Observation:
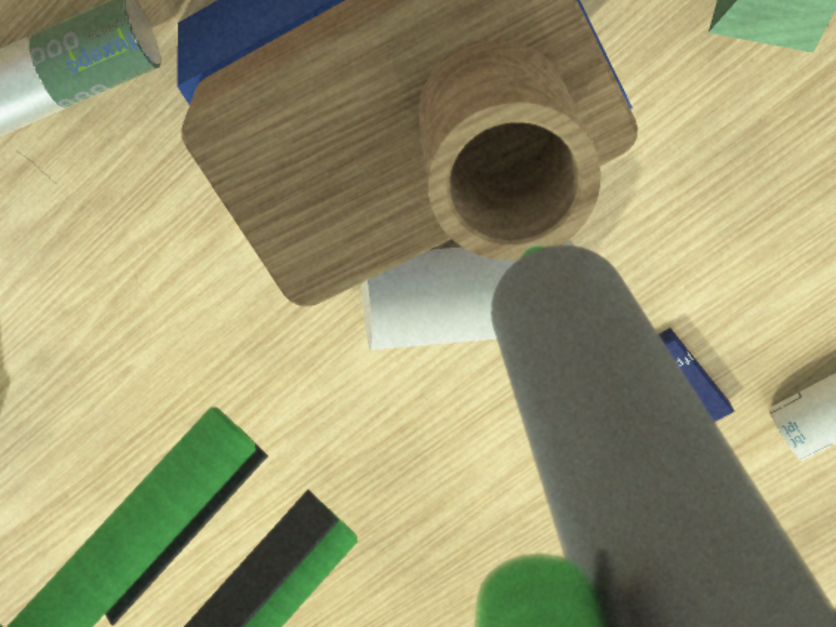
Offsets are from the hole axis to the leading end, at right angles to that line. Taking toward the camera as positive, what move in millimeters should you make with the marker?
3.0 mm
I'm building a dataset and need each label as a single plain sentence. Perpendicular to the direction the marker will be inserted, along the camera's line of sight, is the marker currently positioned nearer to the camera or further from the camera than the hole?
It is positioned further from the camera.
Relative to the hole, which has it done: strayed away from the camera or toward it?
away
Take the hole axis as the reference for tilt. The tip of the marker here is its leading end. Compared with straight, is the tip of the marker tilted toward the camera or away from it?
The tip is tilted 7° away from the camera.
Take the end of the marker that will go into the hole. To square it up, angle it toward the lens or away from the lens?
Toward the lens
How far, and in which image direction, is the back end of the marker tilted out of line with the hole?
3° to the right
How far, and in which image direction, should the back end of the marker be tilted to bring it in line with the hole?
3° to the left
